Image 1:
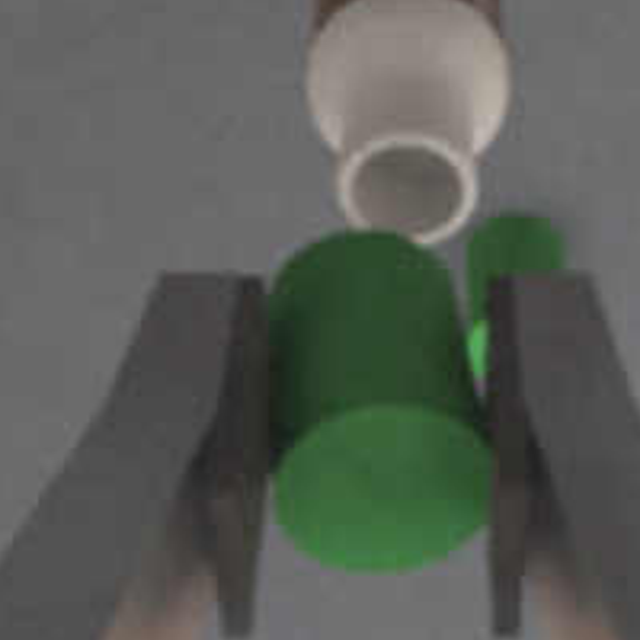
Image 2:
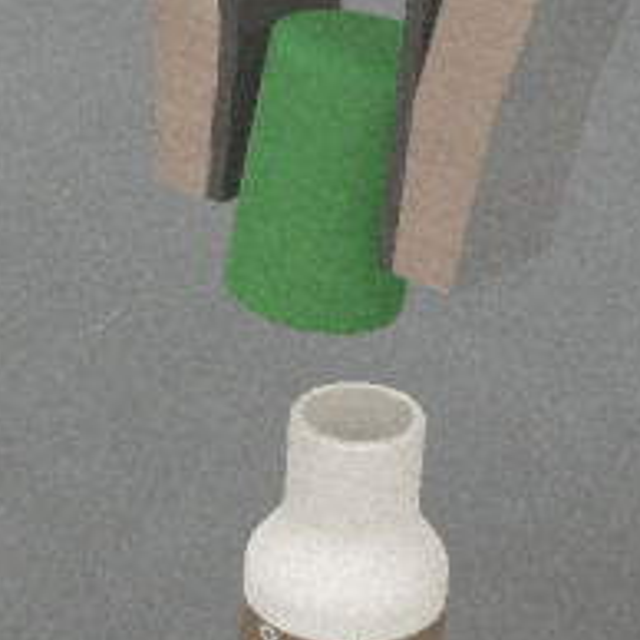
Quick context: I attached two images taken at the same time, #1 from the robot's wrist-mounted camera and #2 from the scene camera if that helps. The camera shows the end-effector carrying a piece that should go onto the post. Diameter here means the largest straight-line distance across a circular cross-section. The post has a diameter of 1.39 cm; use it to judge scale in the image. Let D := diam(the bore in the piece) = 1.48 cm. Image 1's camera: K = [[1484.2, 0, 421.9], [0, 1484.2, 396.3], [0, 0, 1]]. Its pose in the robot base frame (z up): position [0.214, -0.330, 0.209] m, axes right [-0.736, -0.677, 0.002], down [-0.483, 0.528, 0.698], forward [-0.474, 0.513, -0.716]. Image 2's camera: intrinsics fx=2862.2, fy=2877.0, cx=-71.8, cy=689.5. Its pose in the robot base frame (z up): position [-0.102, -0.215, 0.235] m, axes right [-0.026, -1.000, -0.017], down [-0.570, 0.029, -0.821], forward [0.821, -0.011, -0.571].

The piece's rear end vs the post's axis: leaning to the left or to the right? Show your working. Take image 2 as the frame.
Leading end at x=311, y=291
20 mm back along its center line: x=353, y=105
If it were straight, that would be at x=324, y=103
The difference has a component of 29.6 px to the right
At about 10.47 px/mm, that's 29.6 / 10.47 = 2.8 mm
Its rear end leans asin(2.8 / 20) = 8° that way, so its leading end points to the left
Answer: Right

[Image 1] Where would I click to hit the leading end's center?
x=361, y=309

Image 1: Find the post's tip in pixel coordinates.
x=407, y=192

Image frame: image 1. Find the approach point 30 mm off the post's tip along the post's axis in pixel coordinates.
x=405, y=403

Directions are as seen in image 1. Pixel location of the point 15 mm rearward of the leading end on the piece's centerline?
x=374, y=409

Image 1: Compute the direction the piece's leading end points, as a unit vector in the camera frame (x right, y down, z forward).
[-0.11, -0.62, 0.78]

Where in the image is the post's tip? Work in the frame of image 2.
x=358, y=413

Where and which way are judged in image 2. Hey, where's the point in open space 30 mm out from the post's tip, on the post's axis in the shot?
x=379, y=141

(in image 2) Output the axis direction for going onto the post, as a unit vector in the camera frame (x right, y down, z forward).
[0.02, 0.82, 0.57]

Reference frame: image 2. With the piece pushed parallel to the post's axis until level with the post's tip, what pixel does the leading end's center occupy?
x=303, y=411

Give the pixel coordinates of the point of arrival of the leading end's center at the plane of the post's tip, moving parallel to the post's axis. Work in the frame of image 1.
x=365, y=220

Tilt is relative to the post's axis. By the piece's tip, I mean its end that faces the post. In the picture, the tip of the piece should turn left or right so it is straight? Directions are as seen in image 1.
right

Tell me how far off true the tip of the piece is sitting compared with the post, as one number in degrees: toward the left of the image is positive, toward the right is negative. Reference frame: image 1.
6°
